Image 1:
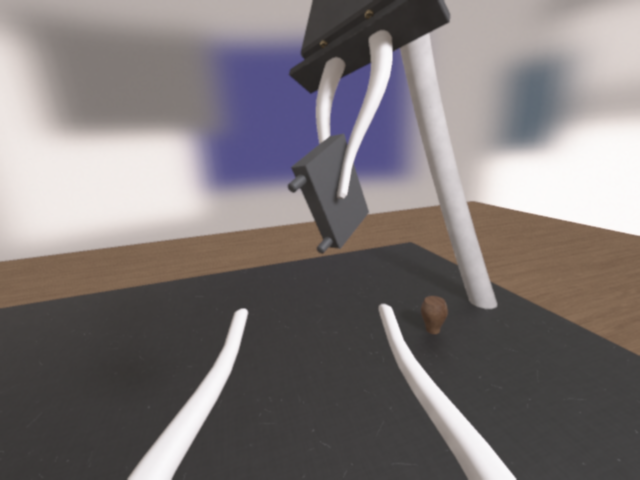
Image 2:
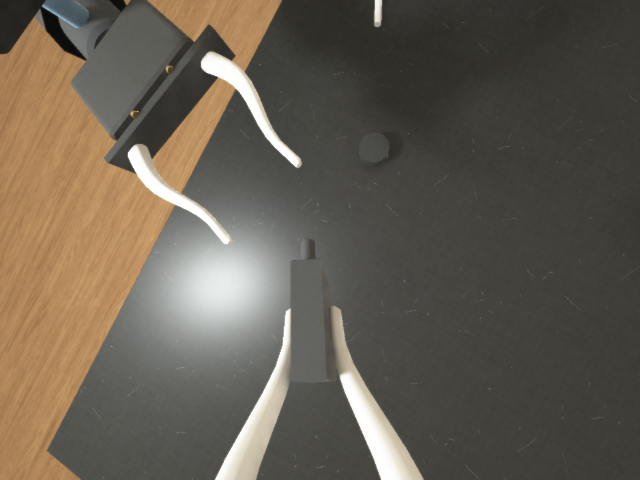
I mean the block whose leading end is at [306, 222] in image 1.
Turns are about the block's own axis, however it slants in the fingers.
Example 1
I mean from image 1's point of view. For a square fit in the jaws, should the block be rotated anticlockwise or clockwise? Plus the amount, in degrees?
7° anticlockwise
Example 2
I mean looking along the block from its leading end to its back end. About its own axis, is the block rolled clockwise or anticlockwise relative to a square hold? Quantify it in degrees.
7° clockwise
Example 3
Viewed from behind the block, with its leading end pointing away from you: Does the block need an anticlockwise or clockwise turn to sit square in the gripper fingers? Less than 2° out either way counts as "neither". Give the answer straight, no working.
clockwise
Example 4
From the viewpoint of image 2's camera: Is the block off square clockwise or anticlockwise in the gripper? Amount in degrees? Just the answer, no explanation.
7° anticlockwise
